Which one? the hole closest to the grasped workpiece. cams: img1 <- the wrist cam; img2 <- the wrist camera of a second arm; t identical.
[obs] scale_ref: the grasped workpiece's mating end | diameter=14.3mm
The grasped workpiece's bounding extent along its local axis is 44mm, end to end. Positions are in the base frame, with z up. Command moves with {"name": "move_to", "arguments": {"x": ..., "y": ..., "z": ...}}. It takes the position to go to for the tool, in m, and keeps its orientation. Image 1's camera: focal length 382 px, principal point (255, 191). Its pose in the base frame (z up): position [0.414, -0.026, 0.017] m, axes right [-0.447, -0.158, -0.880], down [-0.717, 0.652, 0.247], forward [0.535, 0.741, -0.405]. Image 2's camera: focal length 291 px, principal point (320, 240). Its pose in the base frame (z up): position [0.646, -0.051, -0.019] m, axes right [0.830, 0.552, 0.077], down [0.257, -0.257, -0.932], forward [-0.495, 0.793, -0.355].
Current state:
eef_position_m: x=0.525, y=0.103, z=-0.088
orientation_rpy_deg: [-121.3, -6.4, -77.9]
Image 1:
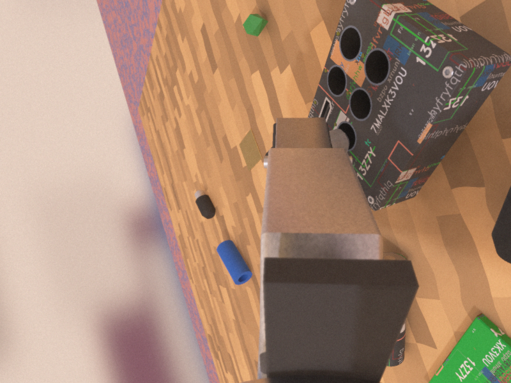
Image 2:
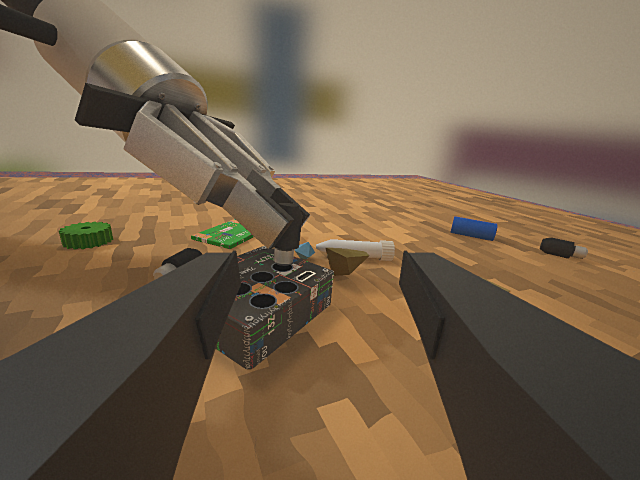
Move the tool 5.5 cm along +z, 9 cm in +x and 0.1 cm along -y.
{"name": "move_to", "arguments": {"x": 0.615, "y": 0.102, "z": -0.033}}
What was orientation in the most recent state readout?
[-121.3, -6.4, -77.9]
